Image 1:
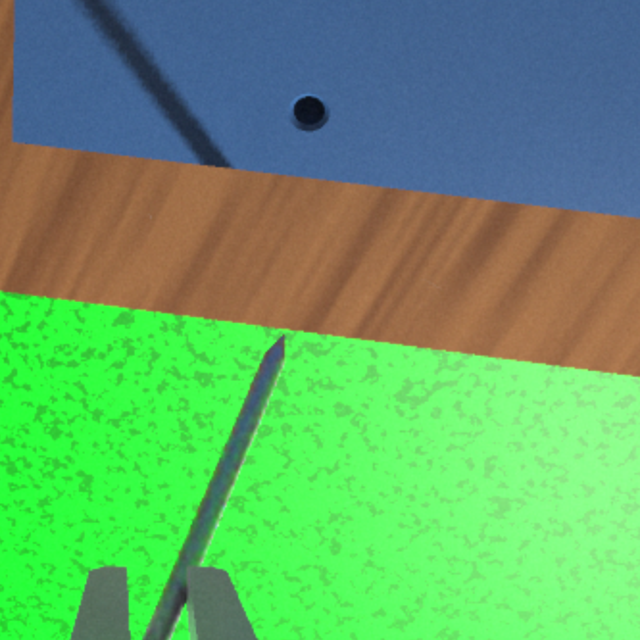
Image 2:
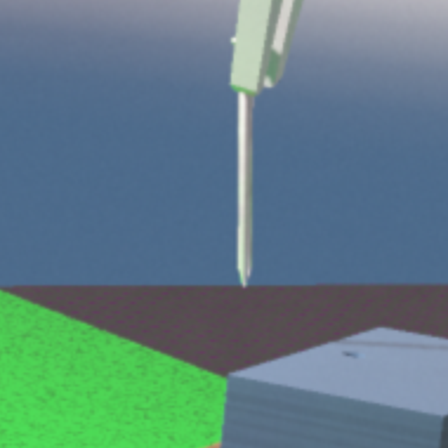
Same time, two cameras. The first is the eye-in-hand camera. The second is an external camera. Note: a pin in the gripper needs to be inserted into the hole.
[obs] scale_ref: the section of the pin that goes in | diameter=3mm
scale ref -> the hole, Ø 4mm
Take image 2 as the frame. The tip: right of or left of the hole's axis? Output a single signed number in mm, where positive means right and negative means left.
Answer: -25.8

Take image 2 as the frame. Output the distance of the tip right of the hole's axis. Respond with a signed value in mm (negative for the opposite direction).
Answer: -25.8

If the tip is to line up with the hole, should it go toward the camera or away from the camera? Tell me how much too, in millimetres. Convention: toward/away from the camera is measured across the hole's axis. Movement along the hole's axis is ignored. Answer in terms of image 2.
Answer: Toward, 9.9 mm

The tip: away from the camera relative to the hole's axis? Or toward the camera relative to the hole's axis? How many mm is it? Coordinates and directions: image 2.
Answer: Away, 9.9 mm

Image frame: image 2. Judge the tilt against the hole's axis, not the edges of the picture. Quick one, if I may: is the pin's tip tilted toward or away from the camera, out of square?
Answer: Toward

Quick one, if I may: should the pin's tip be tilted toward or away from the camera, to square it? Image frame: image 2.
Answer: Away

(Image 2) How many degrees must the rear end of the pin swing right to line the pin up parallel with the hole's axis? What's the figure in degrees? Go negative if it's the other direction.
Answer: 6
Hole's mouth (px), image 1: (308, 112)
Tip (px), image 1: (283, 335)
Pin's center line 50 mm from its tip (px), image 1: (158, 633)
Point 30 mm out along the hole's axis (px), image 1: (294, 223)
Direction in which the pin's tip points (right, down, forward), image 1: [0.37, -0.64, 0.68]
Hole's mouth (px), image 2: (354, 354)
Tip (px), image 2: (244, 287)
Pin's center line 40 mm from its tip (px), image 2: (246, 108)
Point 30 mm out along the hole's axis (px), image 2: (370, 219)
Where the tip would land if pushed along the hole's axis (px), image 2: (239, 334)
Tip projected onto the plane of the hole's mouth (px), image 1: (289, 294)

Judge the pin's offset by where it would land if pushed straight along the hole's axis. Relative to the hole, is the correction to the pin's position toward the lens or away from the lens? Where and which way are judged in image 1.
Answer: Toward the lens
